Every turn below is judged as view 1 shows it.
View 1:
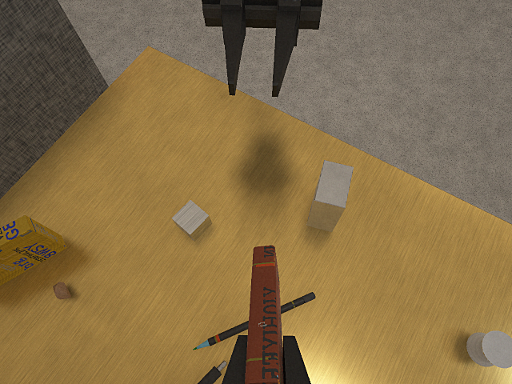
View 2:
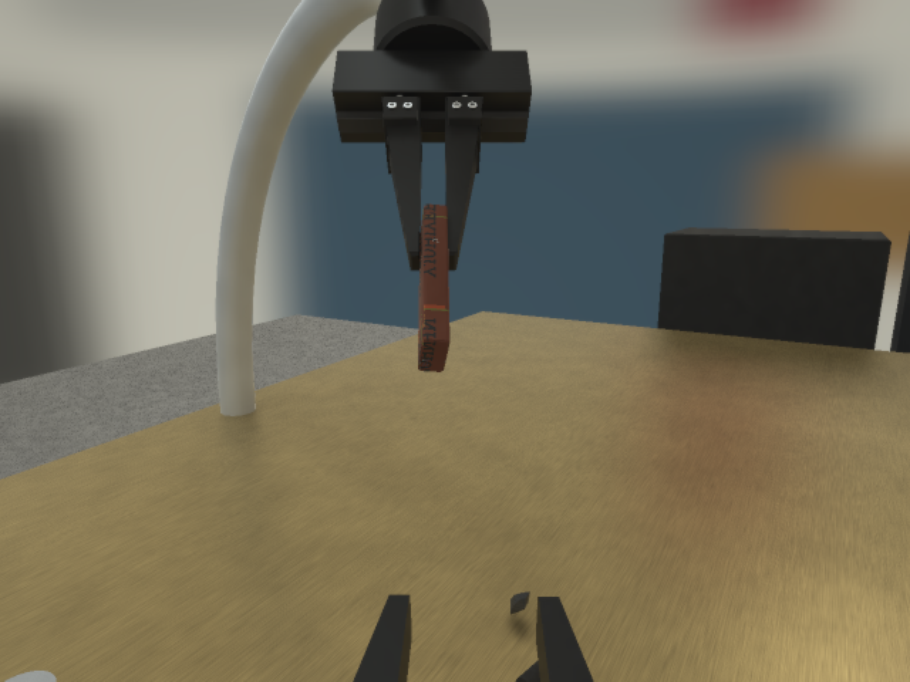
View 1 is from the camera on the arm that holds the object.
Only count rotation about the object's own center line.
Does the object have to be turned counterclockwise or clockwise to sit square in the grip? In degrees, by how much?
7° clockwise
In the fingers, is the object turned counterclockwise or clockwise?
Counterclockwise
